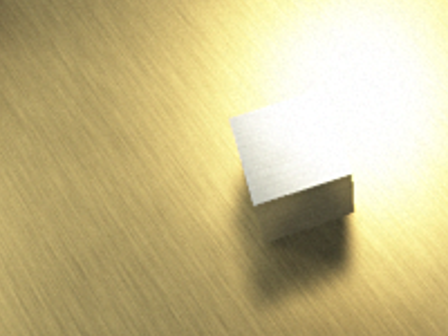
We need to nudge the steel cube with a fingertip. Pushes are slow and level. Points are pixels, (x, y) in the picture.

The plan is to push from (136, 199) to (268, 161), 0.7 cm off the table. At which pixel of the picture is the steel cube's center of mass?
(293, 166)

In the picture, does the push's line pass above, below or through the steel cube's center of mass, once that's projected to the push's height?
Above it

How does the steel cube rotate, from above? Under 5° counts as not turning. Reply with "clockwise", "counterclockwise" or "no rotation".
clockwise
